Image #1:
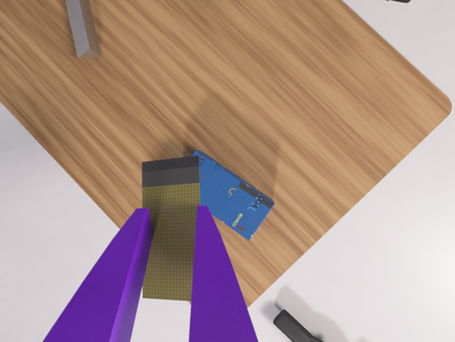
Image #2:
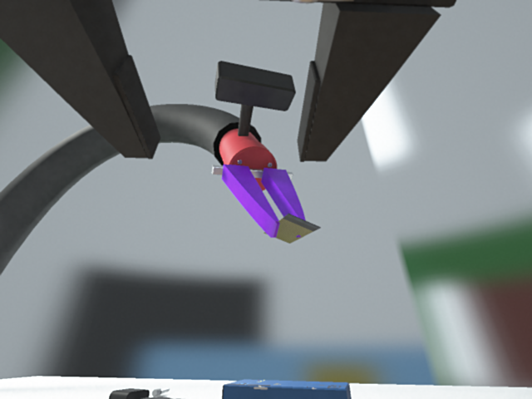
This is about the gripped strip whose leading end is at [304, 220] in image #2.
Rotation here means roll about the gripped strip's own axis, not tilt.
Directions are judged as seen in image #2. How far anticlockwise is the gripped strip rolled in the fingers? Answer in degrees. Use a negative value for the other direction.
-22.3

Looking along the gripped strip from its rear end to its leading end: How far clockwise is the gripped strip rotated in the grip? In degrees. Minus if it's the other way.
-22.3

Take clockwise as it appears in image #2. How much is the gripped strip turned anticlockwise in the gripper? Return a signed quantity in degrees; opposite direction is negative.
-22.3

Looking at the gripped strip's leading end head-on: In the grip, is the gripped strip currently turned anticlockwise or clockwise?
Clockwise
